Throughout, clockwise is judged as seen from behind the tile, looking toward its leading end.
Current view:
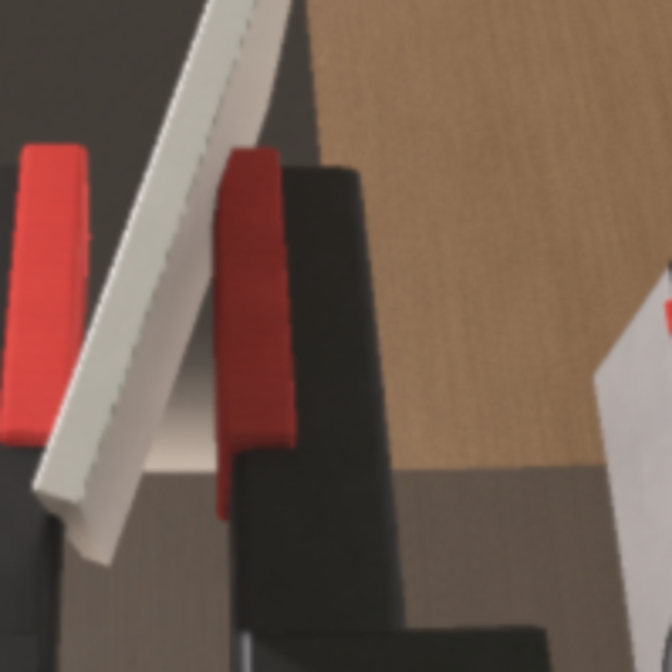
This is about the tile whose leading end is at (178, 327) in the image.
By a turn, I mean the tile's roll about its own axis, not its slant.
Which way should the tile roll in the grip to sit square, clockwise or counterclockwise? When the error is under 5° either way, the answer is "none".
counterclockwise
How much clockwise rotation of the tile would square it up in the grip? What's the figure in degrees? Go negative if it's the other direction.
-18
